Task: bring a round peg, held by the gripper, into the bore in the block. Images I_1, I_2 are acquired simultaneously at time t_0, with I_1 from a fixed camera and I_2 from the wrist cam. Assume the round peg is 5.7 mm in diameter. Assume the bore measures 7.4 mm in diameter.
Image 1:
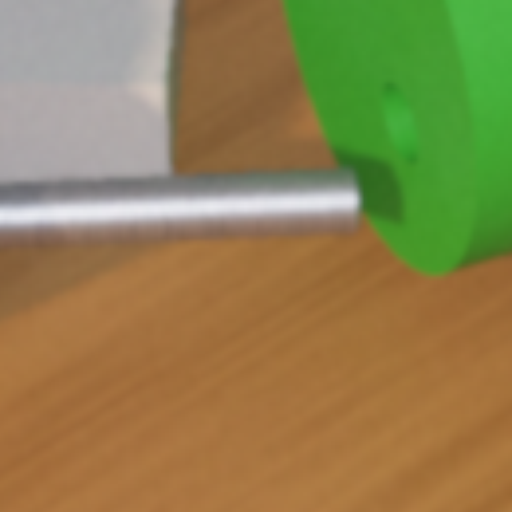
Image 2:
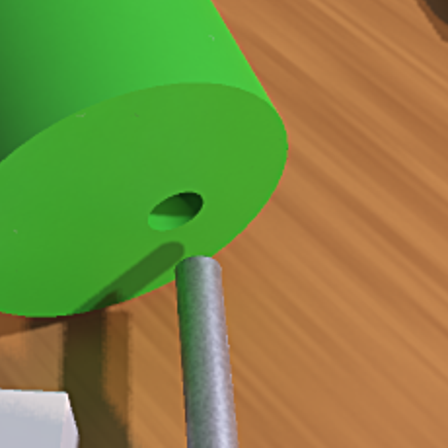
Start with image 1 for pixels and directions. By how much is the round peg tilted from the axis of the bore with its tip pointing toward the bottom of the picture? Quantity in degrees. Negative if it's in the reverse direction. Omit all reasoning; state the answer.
14

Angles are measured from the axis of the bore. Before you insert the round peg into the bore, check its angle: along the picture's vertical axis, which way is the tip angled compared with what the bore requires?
Down

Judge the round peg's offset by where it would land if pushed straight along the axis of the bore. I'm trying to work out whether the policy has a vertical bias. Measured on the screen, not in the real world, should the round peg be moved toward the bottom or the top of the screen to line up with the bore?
Top

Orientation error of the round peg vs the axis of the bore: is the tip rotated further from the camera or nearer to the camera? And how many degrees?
Nearer, 13 degrees

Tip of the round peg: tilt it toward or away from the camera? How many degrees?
Away, 13°

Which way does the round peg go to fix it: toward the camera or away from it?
Toward the camera, 4.1 mm.

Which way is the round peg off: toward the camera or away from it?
Away from the camera, 4.1 mm.
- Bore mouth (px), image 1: [400, 123]
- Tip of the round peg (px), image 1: [356, 200]
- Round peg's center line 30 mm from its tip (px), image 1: [11, 215]
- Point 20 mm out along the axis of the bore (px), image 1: [187, 186]
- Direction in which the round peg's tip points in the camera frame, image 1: [0.99, -0.04, 0.09]
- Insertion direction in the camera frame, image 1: [0.91, -0.26, 0.32]
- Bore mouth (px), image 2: [175, 211]
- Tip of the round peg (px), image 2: [197, 266]
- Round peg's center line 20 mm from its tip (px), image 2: [210, 419]
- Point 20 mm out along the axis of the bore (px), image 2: [243, 350]
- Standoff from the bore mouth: 4.5 mm
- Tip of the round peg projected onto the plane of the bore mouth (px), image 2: [183, 238]
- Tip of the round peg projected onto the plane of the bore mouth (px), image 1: [403, 186]
